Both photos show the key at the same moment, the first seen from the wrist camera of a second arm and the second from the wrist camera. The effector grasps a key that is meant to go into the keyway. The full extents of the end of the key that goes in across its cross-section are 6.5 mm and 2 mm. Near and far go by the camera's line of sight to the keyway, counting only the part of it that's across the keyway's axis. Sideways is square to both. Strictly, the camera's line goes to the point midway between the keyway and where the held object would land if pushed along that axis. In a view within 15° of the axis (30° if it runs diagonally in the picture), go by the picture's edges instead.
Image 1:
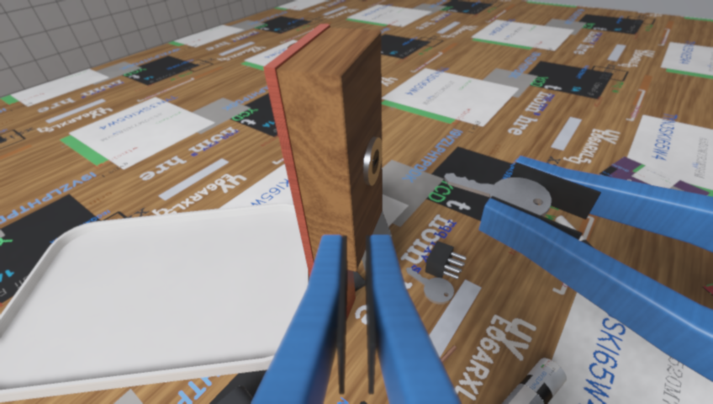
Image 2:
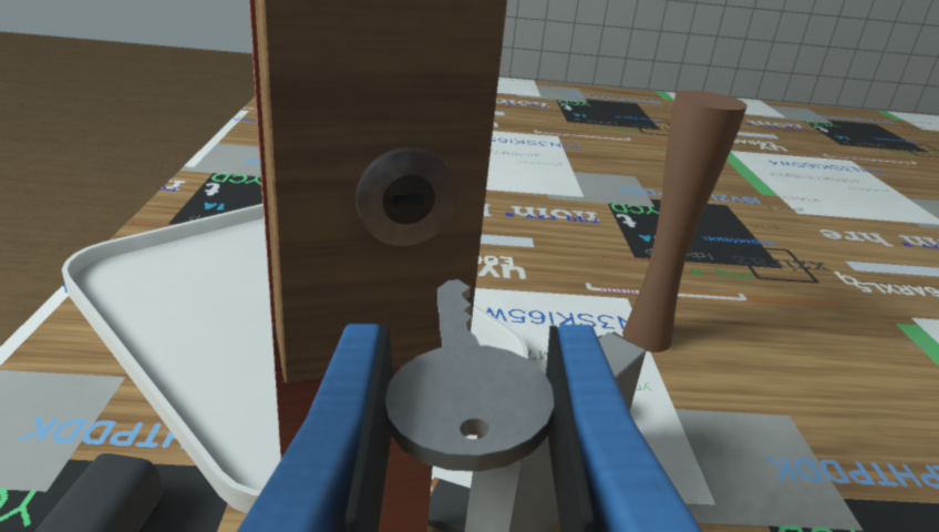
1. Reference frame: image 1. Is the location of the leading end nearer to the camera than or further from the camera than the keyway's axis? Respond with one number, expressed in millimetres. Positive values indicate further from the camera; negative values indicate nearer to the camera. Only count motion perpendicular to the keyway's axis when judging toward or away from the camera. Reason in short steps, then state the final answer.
Image 1: leading end at (445, 176), keyway at (375, 161)
Image 2: leading end at (453, 284), keyway at (408, 200)
Let g be the gap along the axis, d the offset away from image 1's camera, and s the offset downward in image 1
s ≈ 2.0 mm
In image 1 it looks 33.5 mm out along the axis: 0.97 g + 0.25 d = 33.5
In image 2 it looks 18.1 mm out along the axis: 0.47 g + 0.82 d + 0.33 s = 18.1
Solving: g = 34.1 mm, d = 1.7 mm
=> 1.7
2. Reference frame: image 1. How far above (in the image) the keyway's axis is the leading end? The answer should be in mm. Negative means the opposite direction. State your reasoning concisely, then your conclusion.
Leading end at (445, 176), keyway at (375, 161)
Gap along the axis ≈ 34.2 mm
Pushed straight in, it lands at (375, 166)
Its miss has a component of 4.1 px toward the bottom of the picture
Scale that way ≈ 2.03 px/mm
Offset = 4.1 / 2.03 = 2.0 mm
=> -2.0
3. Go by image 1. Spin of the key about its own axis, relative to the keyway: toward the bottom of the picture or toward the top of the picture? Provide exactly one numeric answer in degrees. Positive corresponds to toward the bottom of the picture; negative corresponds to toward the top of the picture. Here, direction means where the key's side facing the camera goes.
6
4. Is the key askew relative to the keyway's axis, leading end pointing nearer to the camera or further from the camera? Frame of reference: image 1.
further
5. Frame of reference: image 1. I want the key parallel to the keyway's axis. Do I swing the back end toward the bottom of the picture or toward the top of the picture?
up
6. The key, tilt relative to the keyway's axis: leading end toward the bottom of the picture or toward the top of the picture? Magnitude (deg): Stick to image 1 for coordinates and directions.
up, 8°
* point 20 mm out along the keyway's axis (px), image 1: (415, 167)
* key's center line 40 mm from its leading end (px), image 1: (534, 203)
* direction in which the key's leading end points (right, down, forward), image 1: [-0.84, -0.31, 0.45]
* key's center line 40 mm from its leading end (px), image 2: (473, 430)
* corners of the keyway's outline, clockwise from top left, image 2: (393, 195), (424, 193), (423, 204), (393, 206)
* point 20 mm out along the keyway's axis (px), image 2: (433, 239)
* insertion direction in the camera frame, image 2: [-0.33, -0.49, 0.81]
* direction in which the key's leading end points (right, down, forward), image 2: [-0.09, -0.48, 0.87]
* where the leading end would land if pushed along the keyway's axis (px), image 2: (408, 210)
